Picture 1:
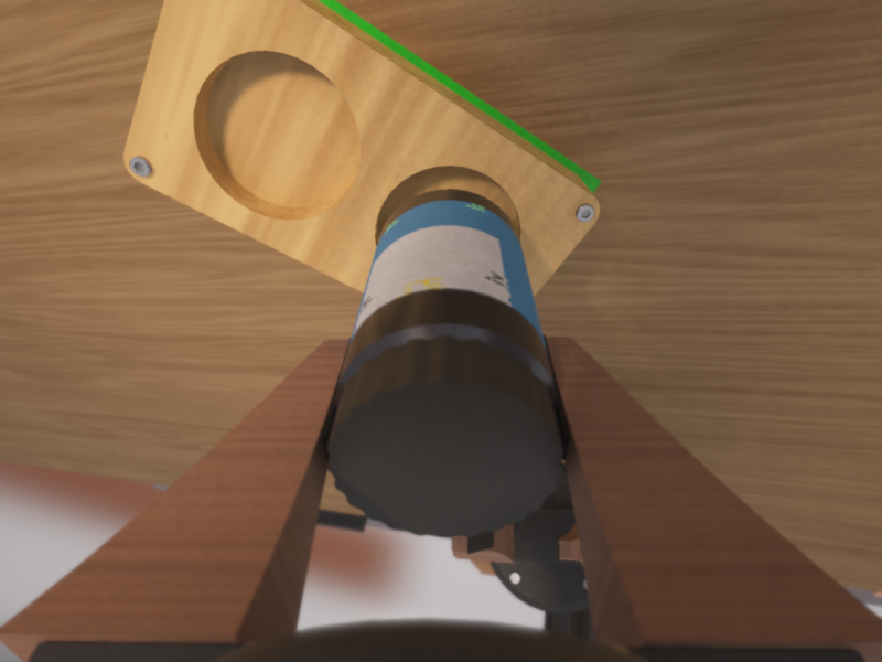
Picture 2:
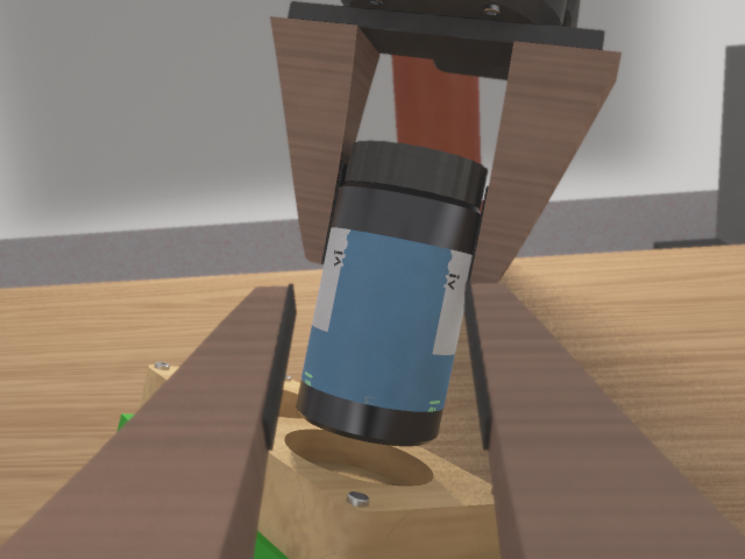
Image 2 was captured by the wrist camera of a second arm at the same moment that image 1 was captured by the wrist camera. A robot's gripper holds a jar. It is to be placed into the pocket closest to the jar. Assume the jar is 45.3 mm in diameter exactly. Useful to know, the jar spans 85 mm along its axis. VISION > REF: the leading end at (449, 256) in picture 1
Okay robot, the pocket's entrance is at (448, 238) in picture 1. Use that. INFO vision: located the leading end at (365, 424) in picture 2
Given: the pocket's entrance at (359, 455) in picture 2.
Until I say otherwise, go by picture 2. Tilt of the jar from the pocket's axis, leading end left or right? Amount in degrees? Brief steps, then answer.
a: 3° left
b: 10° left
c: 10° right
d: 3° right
Leading end at (365, 424)
50 mm back along its center line: (397, 267)
If it were straight, that would be at (404, 269)
The difference has a component of 7.5 px left
At about 3.22 px/mm, that's 7.5 / 3.22 = 2.3 mm
Its back end leans asin(2.3 / 50) = 3° that way, so its leading end points right
Answer: d
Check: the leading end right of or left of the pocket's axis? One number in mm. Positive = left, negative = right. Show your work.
Leading end at (365, 424), pocket at (359, 455)
Gap along the axis ≈ 10.1 mm
Pushed straight in, it lands at (357, 456)
Its miss has a component of 1.1 px left
Scale that way ≈ 3.19 px/mm
Offset = 1.1 / 3.19 = 0.3 mm
Answer: 0.3
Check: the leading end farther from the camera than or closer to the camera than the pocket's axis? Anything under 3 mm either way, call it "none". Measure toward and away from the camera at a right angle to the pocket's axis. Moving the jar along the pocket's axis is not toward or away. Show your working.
Picture 2: leading end at (365, 424), pocket at (359, 455)
Picture 1: leading end at (449, 256), pocket at (448, 238)
Let g be the gap along the axis, d the offset away from picture 2's camera, and s the offset to the right in picture 2
s ≈ -0.4 mm
In picture 2 it looks 9.4 mm out along the axis: 0.96 g + 0.26 d = 9.4
In picture 1 it looks 5.4 mm out along the axis: 0.41 g - 0.89 d - 0.17 s = 5.4
Solving: g = 10.1 mm, d = -1.3 mm
Answer: none
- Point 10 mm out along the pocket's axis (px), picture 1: (449, 252)
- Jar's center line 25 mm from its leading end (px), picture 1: (448, 297)
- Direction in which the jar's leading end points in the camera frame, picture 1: [0.02, -0.58, 0.82]
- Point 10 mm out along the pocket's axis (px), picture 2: (366, 424)
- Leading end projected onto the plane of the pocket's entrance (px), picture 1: (448, 242)
